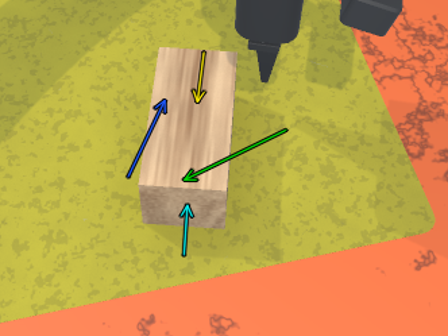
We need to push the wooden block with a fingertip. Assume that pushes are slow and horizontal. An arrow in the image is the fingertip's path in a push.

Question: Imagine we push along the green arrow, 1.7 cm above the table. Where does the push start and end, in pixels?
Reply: From (286, 130) to (184, 179)

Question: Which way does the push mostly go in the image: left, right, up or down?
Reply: left

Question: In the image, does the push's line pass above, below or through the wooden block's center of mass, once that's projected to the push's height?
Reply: Below it

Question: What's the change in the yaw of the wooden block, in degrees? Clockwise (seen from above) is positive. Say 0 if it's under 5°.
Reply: 31
